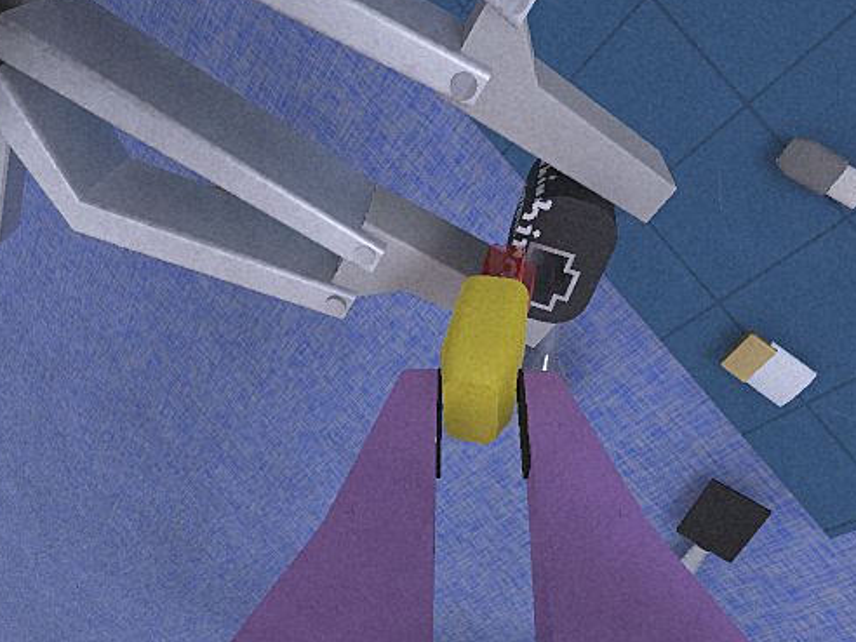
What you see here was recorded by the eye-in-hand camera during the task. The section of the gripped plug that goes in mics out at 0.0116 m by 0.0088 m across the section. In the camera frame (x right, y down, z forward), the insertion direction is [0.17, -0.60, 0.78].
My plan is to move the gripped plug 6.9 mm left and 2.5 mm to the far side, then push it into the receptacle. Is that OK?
Not yet. That move goes the wrong way. Tilt the gripped plug's back end 2 degrees right and 4 degrees to the near side, pivoting on its leading end. Turn it 14 degrees clockwise, as seen from its back end. Move the gripped plug 6.9 mm right and 2.5 mm to the far side. Then guide it straight in.
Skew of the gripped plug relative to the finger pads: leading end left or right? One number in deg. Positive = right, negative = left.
12
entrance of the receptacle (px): (541, 277)
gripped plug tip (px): (506, 269)
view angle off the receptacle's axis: 32 degrees
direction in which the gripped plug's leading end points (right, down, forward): [0.21, -0.65, 0.73]
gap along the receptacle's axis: 2.8 mm
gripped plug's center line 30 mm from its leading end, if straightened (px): (488, 368)
